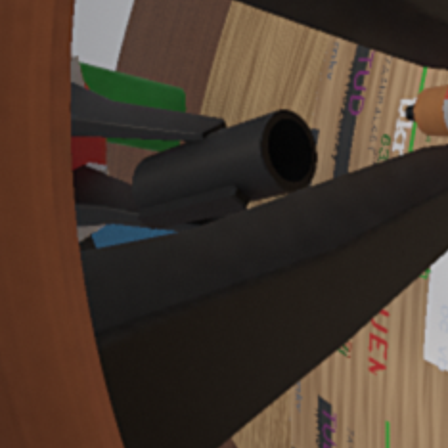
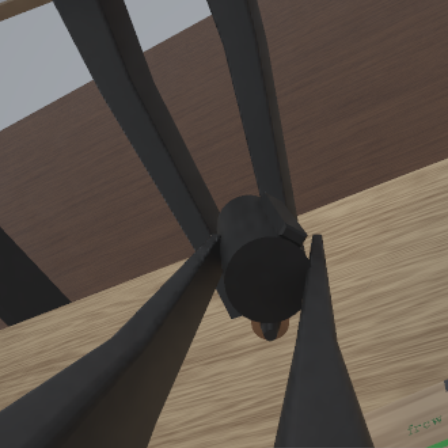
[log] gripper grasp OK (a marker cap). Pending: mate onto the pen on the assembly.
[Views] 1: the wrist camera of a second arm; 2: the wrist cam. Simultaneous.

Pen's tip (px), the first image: (409, 113)
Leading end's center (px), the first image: (290, 150)
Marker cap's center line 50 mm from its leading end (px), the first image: (163, 186)
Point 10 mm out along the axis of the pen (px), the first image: (380, 115)
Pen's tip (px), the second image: (270, 335)
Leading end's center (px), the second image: (248, 226)
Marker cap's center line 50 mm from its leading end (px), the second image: (267, 275)
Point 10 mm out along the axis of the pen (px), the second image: (270, 355)
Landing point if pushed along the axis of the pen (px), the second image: (248, 222)
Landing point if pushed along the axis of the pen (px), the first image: (297, 150)
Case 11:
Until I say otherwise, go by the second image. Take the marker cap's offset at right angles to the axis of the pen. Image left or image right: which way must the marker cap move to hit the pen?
Image right
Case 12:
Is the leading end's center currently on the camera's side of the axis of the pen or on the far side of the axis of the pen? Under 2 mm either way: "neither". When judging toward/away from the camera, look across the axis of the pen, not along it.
Camera's side
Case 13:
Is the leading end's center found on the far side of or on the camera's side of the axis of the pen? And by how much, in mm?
Camera's side, 31 mm
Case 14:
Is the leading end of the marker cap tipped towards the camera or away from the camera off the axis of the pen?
Away
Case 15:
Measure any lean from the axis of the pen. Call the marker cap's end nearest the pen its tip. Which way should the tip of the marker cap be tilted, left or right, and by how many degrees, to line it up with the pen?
Right, 4.8 degrees
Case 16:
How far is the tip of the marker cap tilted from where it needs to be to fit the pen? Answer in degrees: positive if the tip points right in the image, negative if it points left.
-4.8°
